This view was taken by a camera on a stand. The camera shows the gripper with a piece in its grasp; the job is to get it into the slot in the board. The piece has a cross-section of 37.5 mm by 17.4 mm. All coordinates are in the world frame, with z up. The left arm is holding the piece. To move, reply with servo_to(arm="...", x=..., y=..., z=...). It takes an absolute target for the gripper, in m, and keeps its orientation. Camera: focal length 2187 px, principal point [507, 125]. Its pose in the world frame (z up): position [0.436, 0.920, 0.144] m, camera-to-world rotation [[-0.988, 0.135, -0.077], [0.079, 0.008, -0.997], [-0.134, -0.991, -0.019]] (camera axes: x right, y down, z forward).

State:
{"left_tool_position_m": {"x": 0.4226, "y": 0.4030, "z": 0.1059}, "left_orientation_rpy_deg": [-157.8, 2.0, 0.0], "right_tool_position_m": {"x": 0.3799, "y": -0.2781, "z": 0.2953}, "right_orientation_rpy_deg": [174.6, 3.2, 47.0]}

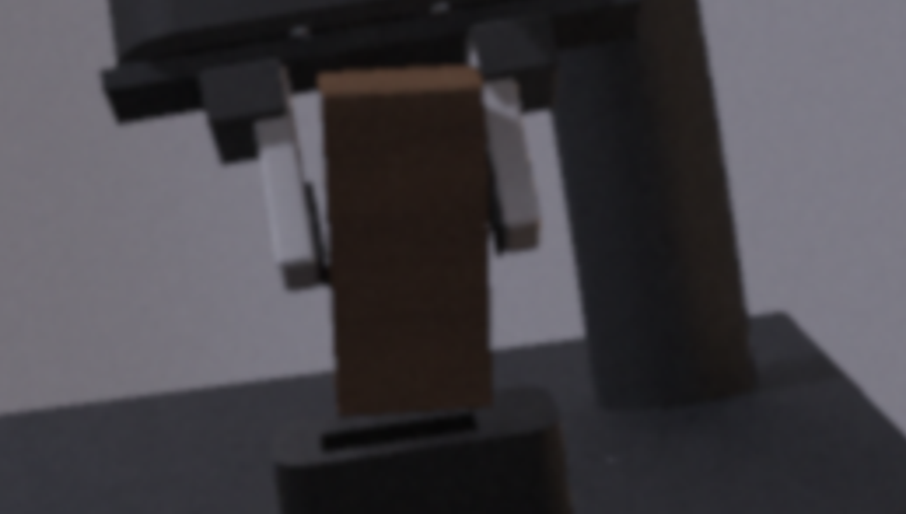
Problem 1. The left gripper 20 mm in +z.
servo_to(arm="left", x=0.4226, y=0.4030, z=0.1259)
